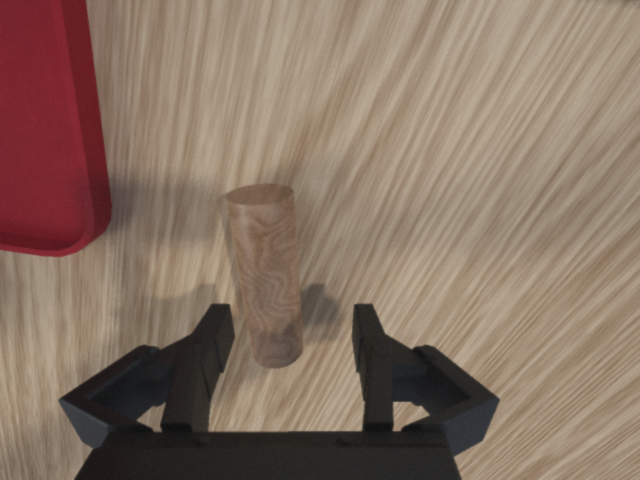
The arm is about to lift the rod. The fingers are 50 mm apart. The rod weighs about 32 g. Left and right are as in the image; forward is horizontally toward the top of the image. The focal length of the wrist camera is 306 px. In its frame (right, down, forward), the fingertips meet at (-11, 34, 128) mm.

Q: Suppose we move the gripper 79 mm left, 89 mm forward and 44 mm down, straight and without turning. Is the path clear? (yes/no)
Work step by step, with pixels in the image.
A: Path of the gripper's tip: (292, 320) to (99, 82)
Height above the table: 38 mm to -6 mm
After 43 mm, a finger hits the rod at (288, 258).
Answer: no
